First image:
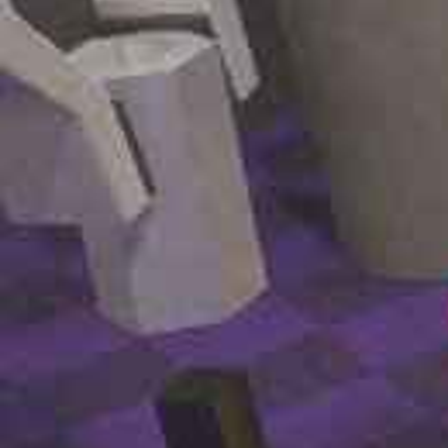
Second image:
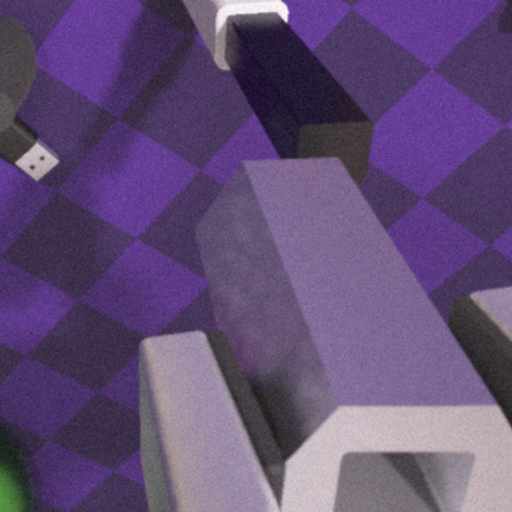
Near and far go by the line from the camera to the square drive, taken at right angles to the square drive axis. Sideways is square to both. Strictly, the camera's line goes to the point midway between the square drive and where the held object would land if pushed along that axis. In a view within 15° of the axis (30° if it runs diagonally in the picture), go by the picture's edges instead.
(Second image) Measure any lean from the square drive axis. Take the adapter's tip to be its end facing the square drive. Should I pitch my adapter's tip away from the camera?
No.
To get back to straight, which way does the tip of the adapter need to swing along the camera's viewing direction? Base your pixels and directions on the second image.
Toward the camera
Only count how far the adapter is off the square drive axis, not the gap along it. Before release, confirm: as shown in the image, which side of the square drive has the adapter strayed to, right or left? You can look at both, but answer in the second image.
Left
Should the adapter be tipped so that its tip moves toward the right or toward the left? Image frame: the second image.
Its tip should move toward the left.
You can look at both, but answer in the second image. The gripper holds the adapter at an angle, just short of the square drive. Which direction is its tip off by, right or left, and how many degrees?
Right, 2 degrees
